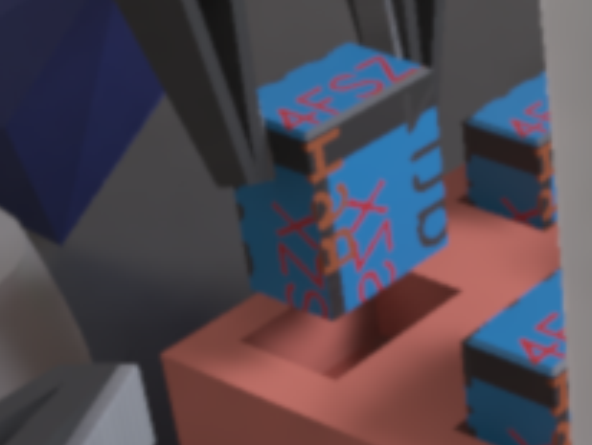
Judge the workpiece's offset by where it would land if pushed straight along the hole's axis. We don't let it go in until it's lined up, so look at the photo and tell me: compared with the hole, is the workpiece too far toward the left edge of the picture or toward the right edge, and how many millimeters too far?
Toward the right edge, 0.7 mm
